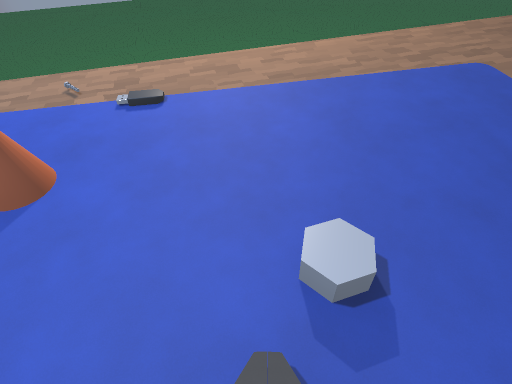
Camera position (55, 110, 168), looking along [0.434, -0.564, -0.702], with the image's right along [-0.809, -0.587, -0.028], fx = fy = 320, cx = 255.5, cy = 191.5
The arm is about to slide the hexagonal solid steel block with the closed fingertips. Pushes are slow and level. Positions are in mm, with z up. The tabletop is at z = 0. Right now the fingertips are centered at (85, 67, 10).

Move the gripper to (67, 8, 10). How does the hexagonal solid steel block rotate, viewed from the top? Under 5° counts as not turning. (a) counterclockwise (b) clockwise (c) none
a

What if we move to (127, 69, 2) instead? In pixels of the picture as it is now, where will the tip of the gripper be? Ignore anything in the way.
(200, 315)
